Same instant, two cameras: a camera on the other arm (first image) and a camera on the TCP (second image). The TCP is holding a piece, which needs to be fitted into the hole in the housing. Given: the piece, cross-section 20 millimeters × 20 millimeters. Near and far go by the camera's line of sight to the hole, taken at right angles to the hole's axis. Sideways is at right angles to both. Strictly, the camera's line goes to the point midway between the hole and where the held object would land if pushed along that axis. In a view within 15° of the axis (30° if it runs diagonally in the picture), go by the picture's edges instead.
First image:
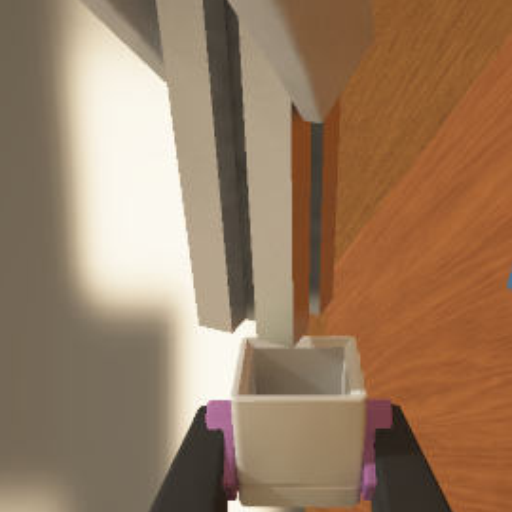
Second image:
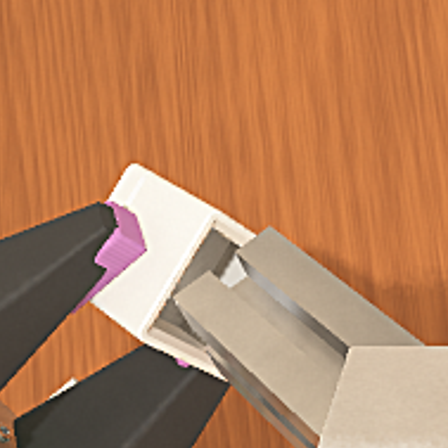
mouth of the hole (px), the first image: (298, 364)
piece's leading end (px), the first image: (267, 311)
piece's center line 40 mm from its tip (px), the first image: (258, 87)
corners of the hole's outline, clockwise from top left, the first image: (253, 342), (344, 341), (351, 390), (246, 391)
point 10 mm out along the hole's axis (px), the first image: (298, 320)
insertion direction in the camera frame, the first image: [0.02, 0.84, 0.54]
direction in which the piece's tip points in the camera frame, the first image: [0.01, 0.78, 0.62]
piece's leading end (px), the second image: (244, 302)
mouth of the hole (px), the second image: (226, 302)
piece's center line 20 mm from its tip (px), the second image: (310, 359)
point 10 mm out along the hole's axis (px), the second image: (258, 323)
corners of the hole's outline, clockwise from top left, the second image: (217, 229), (290, 276), (235, 368), (156, 329)
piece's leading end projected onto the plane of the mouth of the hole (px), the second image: (209, 279)
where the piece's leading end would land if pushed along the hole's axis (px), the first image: (269, 359)

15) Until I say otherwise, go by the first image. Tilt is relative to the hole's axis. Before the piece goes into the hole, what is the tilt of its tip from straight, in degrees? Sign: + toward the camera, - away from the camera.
-6°

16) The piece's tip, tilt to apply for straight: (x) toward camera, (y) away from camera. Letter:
x

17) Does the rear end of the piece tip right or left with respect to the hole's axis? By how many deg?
0°

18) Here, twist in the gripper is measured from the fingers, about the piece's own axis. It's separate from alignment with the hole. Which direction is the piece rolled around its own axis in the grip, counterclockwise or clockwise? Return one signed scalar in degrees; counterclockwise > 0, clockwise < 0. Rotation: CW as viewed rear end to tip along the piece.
17

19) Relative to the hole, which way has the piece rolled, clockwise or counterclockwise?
clockwise

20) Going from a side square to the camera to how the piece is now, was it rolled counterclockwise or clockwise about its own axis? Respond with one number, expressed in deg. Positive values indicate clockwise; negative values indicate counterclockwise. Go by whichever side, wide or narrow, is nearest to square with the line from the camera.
27

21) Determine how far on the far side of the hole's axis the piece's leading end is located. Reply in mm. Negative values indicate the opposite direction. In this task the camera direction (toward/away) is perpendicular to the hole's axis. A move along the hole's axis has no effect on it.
2

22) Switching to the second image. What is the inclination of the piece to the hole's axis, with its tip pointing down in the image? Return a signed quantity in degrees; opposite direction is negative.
-6

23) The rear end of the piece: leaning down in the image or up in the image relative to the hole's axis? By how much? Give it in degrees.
down, 6°
